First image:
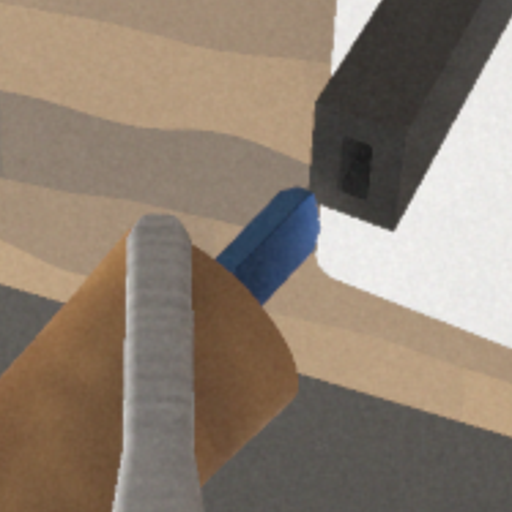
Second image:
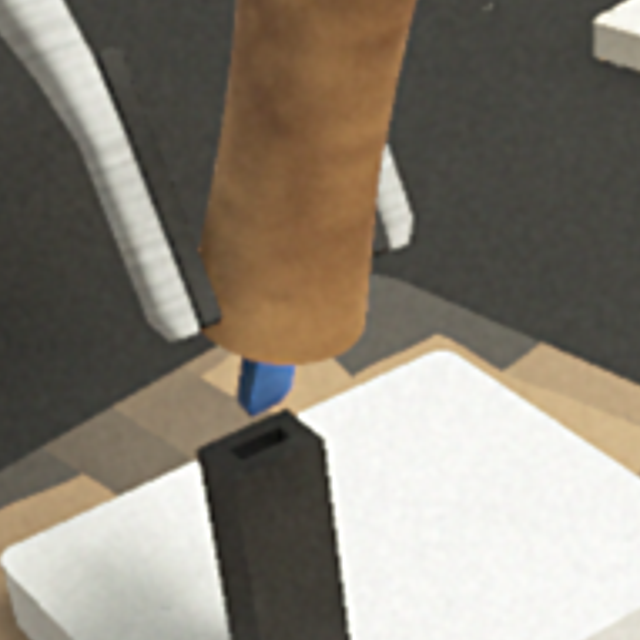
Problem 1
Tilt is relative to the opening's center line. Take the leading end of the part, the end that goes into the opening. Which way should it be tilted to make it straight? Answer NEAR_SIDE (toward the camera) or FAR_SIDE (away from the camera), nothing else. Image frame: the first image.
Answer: FAR_SIDE
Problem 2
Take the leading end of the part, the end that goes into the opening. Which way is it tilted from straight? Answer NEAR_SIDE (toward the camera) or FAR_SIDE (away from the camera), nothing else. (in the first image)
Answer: NEAR_SIDE
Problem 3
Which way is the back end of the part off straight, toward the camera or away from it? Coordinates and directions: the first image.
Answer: Away from the camera, by 11°.
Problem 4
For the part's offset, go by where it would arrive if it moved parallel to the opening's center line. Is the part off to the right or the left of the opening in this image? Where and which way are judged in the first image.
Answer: The left
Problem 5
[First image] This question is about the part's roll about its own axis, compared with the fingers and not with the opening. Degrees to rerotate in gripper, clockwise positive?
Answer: +9°
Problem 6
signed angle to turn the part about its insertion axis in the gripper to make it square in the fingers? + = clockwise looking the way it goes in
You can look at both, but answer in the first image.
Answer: +9°
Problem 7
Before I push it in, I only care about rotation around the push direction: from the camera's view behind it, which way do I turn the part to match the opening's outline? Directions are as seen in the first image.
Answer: Clockwise
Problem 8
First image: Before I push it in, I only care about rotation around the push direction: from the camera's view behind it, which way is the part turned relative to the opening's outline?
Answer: Counterclockwise
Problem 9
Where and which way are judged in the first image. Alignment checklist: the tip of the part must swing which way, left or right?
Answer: left
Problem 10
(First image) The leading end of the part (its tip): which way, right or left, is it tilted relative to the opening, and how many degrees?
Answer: Right, 11°
